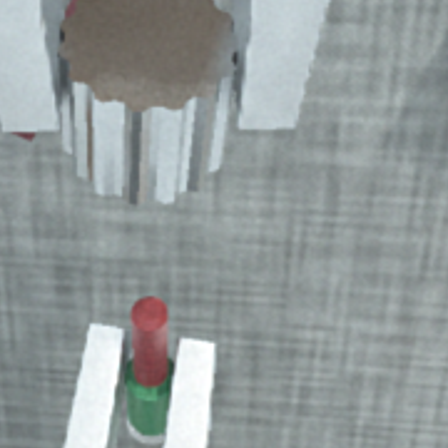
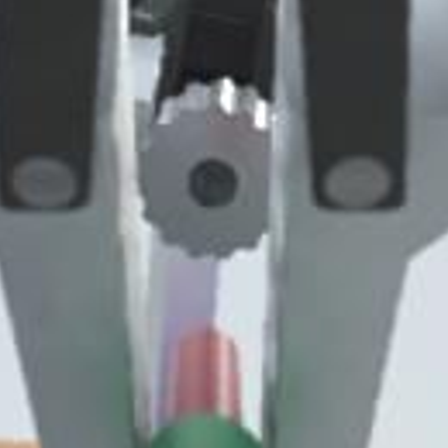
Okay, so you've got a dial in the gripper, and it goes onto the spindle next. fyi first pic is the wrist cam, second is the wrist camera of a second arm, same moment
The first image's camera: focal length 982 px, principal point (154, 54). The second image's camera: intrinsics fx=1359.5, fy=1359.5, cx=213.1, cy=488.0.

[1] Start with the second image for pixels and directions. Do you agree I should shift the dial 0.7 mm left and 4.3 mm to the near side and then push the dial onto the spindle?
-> No. That move goes the wrong way. Tilt the dial's back end 2° left, pivoting on its leading end. Move the dial 0.7 mm left and 4.3 mm to the far side. Then guide it straight on.
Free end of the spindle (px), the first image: (149, 310)
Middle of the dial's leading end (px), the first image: (144, 135)
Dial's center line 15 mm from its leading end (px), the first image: (147, 74)
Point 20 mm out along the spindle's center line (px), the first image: (148, 262)
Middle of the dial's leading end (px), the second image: (212, 184)
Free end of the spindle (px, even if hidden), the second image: (206, 354)
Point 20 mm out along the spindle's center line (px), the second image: (206, 301)
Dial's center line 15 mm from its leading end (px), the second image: (216, 163)
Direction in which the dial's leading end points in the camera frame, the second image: [-0.04, 0.44, -0.90]
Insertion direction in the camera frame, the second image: [0.00, 0.45, -0.90]
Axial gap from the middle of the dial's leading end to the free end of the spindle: 67.2 mm
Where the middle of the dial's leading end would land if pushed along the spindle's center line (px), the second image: (212, 321)
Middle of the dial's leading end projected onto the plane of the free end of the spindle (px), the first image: (149, 329)

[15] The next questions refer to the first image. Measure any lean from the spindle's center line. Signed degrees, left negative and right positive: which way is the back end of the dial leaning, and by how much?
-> +2°
